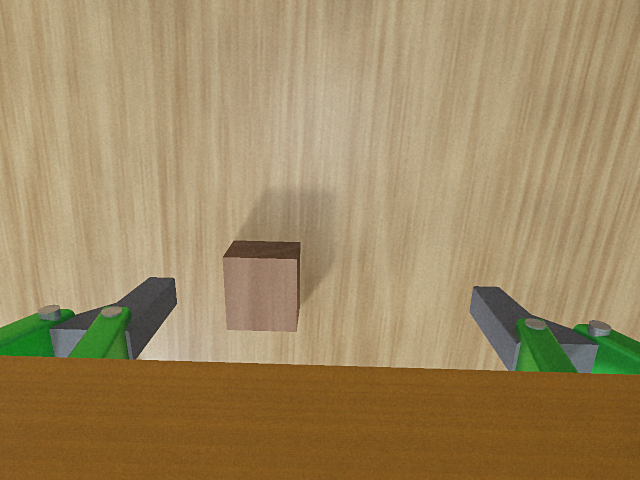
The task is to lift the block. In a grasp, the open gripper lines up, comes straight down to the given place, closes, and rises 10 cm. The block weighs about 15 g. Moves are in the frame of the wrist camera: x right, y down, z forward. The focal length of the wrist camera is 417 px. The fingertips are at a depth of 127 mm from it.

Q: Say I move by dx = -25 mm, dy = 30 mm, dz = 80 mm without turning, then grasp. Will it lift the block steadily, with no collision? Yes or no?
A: No

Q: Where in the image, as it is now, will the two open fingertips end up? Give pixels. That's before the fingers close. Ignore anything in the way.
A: (182, 331) and (363, 336)

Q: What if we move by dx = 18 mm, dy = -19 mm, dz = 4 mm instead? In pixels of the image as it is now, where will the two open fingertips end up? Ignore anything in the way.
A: (239, 228) and (525, 236)

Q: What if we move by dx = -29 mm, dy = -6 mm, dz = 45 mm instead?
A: (144, 264) and (361, 270)

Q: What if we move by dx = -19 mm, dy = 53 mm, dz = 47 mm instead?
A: (169, 403) and (384, 410)
